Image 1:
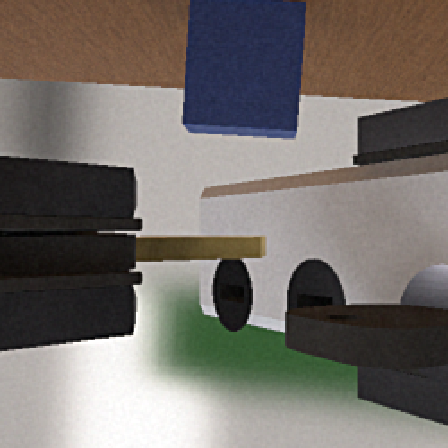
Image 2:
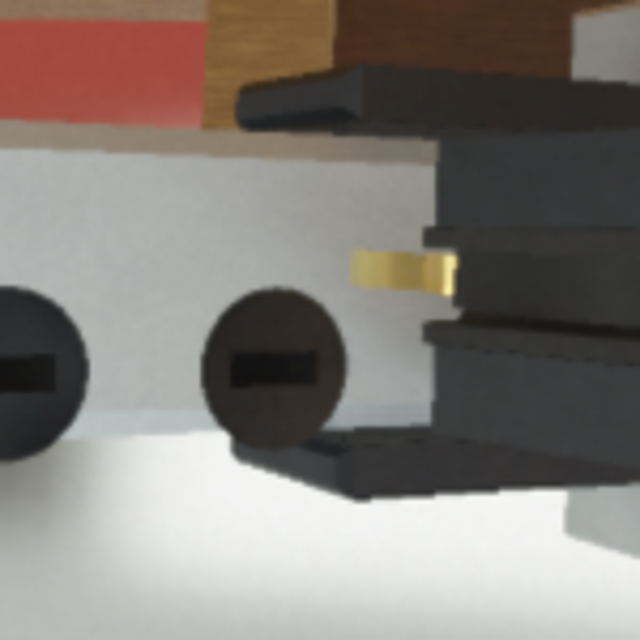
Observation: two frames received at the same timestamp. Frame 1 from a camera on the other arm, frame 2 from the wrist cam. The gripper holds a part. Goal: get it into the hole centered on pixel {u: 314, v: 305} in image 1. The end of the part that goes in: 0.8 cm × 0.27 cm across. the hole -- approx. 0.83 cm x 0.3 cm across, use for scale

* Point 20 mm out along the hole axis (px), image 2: [399, 395]
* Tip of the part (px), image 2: [363, 267]
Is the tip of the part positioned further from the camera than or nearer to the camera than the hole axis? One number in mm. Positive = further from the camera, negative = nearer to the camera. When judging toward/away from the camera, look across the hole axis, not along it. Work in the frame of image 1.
-2.8
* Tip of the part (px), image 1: [261, 245]
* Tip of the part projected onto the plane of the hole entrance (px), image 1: [323, 245]
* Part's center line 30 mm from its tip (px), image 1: [42, 250]
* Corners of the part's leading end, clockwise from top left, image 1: [256, 235], [266, 236], [266, 256], [255, 255]
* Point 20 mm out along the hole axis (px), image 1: [196, 314]
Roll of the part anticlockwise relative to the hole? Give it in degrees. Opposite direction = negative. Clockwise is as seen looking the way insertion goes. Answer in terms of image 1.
-2
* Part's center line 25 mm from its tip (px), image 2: [576, 283]
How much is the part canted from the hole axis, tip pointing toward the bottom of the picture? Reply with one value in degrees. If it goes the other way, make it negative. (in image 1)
-1
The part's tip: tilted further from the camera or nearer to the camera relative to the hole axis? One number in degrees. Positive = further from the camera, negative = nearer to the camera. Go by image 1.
2
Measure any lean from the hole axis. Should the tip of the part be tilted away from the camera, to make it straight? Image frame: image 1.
No
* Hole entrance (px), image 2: [275, 368]
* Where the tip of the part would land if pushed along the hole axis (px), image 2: [298, 263]
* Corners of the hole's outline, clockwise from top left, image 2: [231, 352], [318, 350], [317, 385], [230, 387]
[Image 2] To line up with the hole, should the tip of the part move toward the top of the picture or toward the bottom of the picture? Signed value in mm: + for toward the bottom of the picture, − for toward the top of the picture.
9.2
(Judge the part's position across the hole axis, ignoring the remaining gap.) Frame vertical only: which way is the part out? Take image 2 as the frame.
Toward the top
